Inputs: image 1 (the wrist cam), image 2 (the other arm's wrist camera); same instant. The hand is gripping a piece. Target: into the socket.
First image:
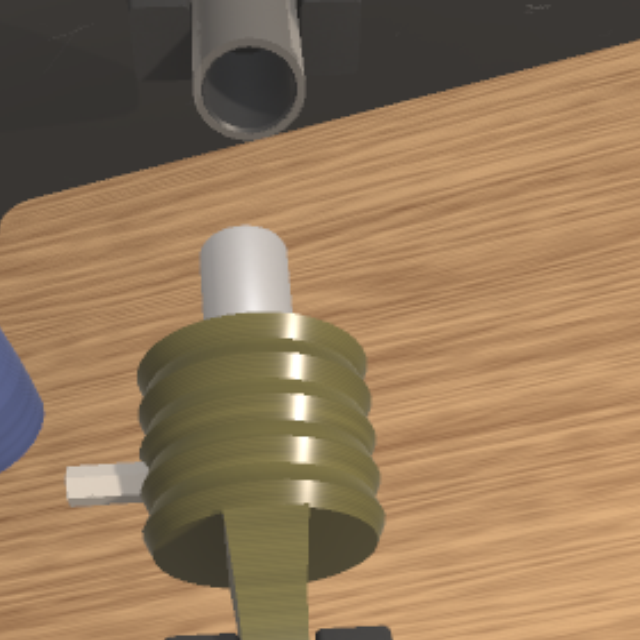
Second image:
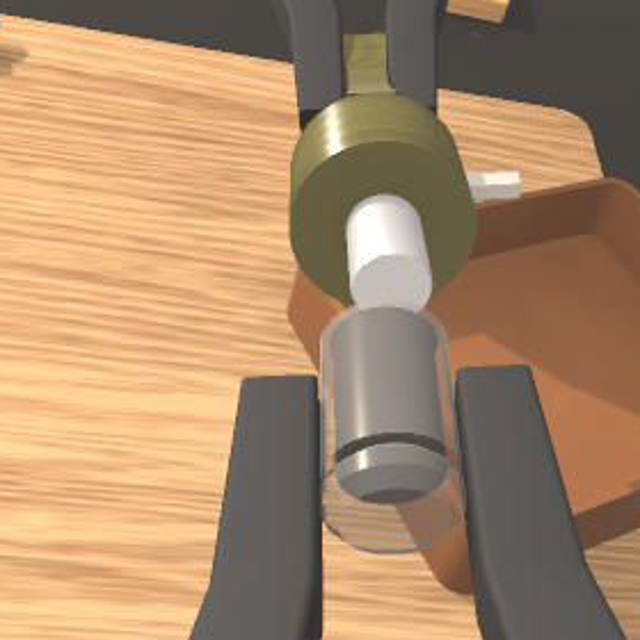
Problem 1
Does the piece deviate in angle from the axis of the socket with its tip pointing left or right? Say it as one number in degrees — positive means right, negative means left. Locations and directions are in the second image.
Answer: 2

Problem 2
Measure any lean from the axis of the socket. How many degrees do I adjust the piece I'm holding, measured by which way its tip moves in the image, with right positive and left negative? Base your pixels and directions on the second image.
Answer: -2°

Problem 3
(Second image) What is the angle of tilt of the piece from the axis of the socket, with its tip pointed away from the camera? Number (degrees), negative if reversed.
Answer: -14

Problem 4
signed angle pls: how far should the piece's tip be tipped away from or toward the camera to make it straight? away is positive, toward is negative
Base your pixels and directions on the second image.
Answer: +14°

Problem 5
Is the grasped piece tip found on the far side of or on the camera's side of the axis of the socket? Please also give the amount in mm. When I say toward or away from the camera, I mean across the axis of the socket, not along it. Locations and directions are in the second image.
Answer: Far side, 11.2 mm

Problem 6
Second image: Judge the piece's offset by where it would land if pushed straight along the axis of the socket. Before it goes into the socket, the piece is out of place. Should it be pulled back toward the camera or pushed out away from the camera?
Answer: Pulled back
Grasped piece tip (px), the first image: [242, 251]
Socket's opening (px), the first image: [249, 91]
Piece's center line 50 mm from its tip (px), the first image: [267, 569]
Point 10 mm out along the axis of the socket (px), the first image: [252, 131]
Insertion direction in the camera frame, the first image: [-0.06, -0.82, 0.57]
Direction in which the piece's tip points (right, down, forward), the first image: [-0.08, -0.93, 0.36]
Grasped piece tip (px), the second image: [391, 288]
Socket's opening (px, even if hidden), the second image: [383, 345]
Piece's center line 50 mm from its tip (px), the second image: [374, 162]
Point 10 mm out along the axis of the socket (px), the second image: [380, 293]
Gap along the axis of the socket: 22.9 mm
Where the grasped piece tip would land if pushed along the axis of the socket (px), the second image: [400, 399]
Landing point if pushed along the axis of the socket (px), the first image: [237, 155]

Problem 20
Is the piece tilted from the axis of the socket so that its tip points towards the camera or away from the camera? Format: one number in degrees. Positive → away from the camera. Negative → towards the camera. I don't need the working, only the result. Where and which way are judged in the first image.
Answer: -14

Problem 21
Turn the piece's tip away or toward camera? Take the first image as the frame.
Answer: away
